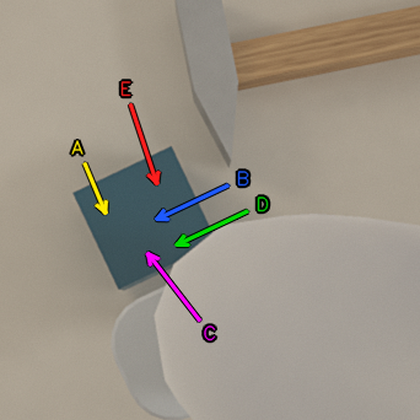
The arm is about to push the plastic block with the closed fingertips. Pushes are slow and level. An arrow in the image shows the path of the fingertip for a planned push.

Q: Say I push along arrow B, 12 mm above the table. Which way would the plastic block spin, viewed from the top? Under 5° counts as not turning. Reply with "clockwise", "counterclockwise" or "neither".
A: neither

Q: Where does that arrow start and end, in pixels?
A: From (227, 185) to (156, 219)
